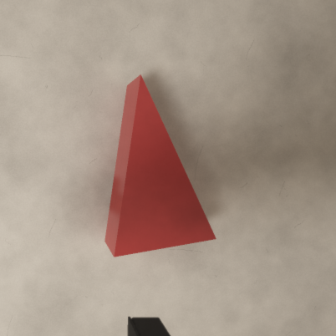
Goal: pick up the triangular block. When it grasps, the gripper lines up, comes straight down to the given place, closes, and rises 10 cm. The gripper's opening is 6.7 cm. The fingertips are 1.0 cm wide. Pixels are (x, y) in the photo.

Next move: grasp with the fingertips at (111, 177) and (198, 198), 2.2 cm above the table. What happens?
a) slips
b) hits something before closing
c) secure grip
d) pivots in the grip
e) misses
c
